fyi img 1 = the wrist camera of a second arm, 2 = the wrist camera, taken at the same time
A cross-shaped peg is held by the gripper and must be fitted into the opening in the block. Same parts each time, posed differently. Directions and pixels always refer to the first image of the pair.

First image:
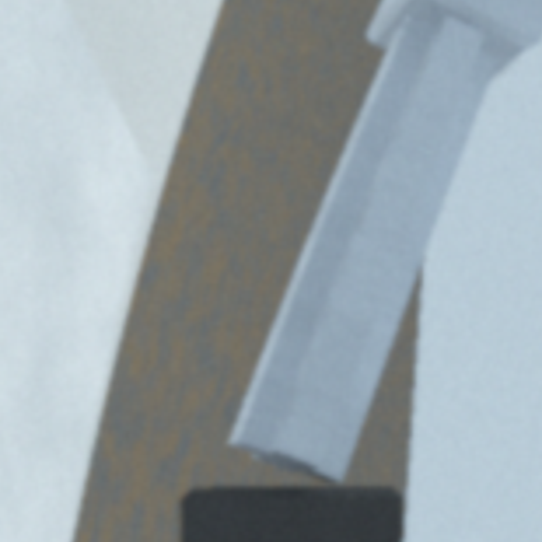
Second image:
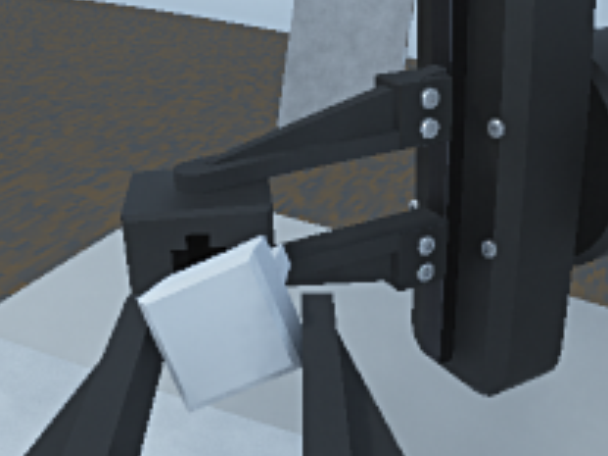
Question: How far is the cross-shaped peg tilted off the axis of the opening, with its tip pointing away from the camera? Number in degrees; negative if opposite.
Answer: -4
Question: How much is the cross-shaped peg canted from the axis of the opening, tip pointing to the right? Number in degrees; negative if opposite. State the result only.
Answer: -20
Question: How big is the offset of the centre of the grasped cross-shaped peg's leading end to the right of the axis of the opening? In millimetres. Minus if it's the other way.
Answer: -2.3
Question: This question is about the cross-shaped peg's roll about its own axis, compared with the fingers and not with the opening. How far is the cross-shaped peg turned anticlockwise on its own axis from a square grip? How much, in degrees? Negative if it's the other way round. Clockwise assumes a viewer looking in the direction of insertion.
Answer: 22
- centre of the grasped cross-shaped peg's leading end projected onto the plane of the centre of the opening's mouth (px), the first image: (284, 487)

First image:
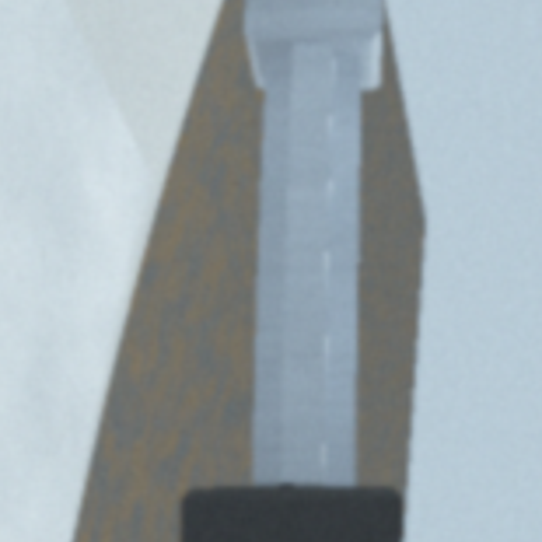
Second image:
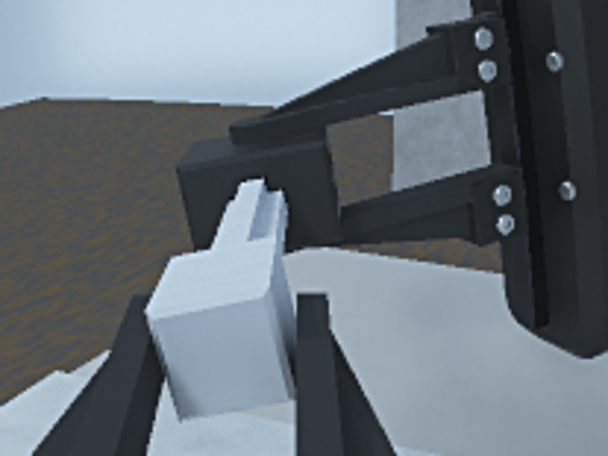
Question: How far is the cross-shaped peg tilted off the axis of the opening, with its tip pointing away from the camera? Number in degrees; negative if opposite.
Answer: 0
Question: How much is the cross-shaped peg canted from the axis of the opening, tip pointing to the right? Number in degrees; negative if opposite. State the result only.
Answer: -1
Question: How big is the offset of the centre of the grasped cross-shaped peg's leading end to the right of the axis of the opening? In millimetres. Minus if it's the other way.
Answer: -0.1
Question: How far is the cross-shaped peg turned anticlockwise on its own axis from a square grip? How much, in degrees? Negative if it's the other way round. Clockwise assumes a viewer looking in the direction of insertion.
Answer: 12
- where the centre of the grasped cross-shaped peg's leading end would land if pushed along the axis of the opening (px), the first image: (304, 493)

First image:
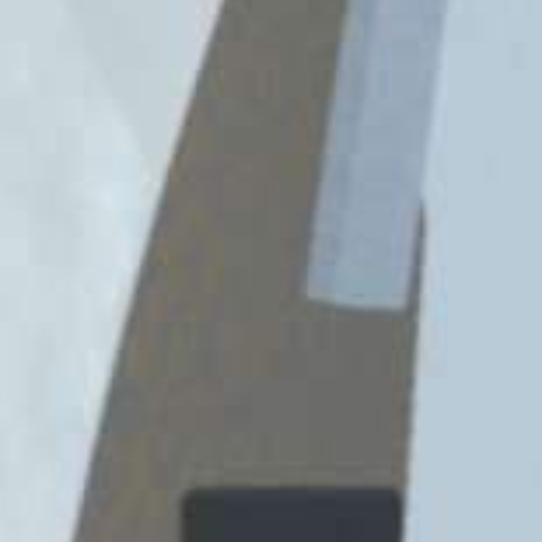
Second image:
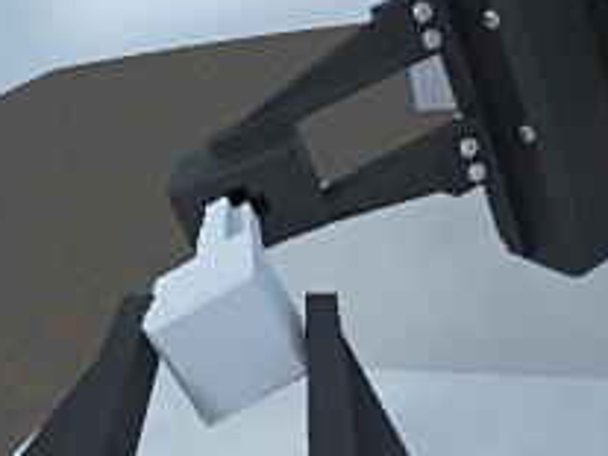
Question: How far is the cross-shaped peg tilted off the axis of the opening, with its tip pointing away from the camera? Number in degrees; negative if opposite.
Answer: 8
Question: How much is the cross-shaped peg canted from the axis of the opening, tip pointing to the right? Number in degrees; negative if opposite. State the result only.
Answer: -7
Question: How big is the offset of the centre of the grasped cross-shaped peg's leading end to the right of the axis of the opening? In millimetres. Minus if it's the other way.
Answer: 5.7
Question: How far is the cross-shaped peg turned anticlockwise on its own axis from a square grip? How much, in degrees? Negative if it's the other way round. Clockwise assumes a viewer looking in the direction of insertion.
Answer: 28
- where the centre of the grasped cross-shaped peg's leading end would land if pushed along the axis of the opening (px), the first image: (354, 493)
